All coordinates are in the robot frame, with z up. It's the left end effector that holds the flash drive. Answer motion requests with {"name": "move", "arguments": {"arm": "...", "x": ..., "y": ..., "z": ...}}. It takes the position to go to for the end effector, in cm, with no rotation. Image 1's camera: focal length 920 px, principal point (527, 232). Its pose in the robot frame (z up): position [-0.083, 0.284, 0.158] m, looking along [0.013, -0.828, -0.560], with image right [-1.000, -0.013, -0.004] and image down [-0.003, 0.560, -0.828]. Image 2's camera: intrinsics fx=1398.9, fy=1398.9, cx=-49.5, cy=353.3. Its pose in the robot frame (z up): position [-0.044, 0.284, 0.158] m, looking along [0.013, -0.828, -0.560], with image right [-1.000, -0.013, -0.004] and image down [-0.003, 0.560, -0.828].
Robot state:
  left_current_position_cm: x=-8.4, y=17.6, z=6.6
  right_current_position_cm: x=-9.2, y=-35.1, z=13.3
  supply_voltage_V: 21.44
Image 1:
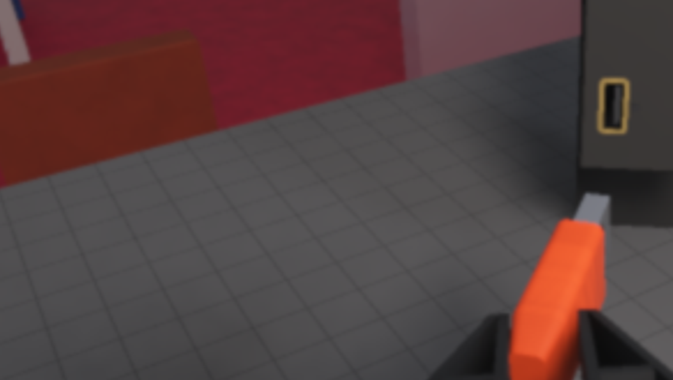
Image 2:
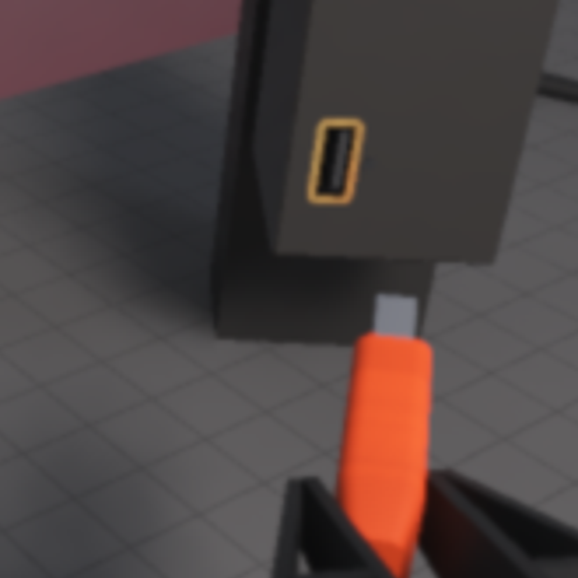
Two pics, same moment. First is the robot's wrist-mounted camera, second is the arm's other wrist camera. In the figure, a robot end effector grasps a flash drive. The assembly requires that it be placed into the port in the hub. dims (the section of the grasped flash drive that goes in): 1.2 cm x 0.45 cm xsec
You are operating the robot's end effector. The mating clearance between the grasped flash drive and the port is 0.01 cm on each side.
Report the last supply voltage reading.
21.44 V

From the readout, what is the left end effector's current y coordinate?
17.6 cm
